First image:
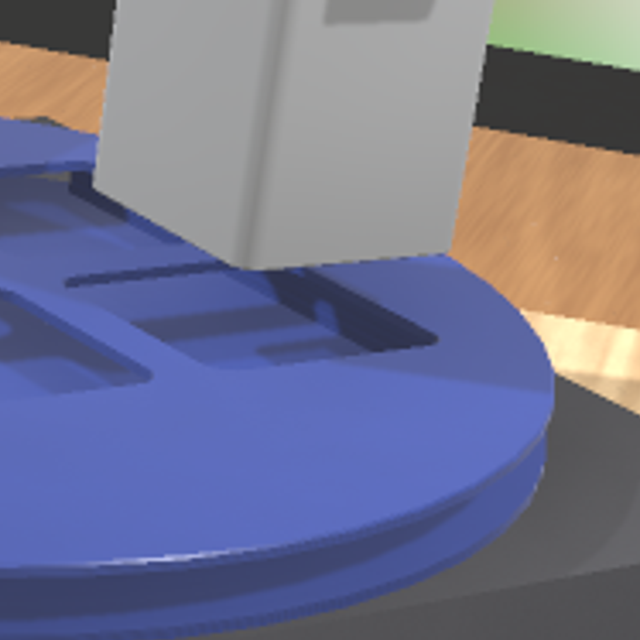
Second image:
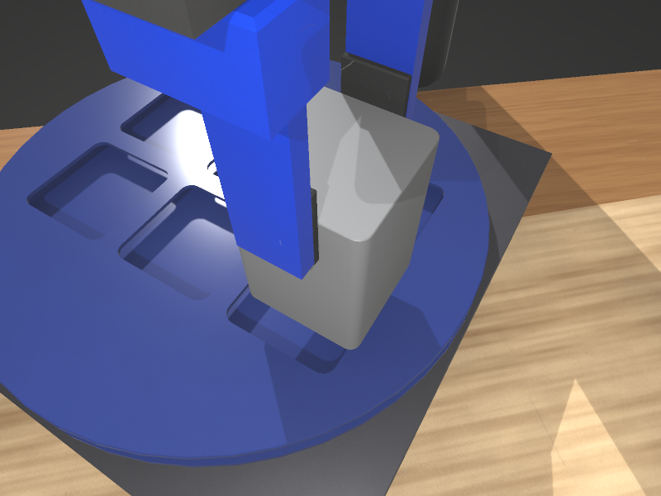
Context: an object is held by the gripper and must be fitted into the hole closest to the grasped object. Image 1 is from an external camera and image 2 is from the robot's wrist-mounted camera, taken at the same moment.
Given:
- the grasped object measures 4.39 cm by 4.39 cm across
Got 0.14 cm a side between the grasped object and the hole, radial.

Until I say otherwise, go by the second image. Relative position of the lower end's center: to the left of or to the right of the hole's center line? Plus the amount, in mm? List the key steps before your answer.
Lower end at (331, 275), hole at (307, 297)
Gap along the axis ≈ 12.8 mm
Pushed straight in, it lands at (331, 293)
Its miss has a component of 24.1 px to the right
Scale that way ≈ 2.63 px/mm
Offset = 24.1 / 2.63 = 9.2 mm
Final answer: 9.2 mm right

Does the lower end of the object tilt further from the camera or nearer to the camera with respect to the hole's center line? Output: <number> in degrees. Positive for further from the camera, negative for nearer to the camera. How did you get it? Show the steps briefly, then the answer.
If it were straight, the object would be seen about 33° from end-on
It's seen about 32° from end-on
Its top leans 33 - 32 = 1° nearer to the camera, so its lower end points further from the camera
Final answer: +1

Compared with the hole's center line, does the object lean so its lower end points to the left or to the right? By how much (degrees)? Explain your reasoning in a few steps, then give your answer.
Lower end at (331, 275)
50 mm back along its center line: (331, 179)
If it were straight, that would be at (331, 176)
The difference has a component of 0.6 px to the right
At about 3.6 px/mm, that's 0.6 / 3.6 = 0.2 mm
Its top leans asin(0.2 / 50) = 0° that way
Final answer: 0°

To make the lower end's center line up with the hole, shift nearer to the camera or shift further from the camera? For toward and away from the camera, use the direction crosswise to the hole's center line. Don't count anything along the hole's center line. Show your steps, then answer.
The second image: lower end at (331, 275), hole at (307, 297)
The first image: lower end at (270, 218), hole at (250, 310)
Let g be the gap along the axis, d the offset away from the second image's camera, and s the offset to the right in the second image
s ≈ 9.2 mm
In the second image it looks 7.3 mm out along the axis: 0.52 g + 0.86 d - 0.04 s = 7.3
In the first image it looks 14.9 mm out along the axis: 0.95 g + 0.09 d + 0.29 s = 14.9
Solving: g = 12.8 mm, d = 1.2 mm
Final answer: nearer

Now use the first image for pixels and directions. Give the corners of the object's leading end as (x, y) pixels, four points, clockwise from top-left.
(83, 184), (296, 169), (459, 253), (242, 273)

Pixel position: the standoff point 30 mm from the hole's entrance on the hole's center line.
(272, 128)

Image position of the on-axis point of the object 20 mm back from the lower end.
(289, 97)

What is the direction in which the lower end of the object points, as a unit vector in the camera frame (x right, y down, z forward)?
[-0.14, 0.89, 0.44]

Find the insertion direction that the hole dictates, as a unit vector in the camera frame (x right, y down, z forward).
[-0.11, 0.89, 0.44]

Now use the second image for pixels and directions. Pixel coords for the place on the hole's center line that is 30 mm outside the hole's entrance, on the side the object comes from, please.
(304, 250)

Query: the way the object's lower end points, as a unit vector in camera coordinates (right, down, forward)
[0.00, 0.58, 0.82]

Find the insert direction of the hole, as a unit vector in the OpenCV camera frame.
[0.00, 0.60, 0.80]

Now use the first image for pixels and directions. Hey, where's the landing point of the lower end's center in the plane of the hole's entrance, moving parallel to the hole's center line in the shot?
(261, 294)

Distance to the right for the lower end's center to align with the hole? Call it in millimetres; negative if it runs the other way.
-1.5

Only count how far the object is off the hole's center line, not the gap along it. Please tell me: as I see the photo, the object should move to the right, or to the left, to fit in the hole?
To the left
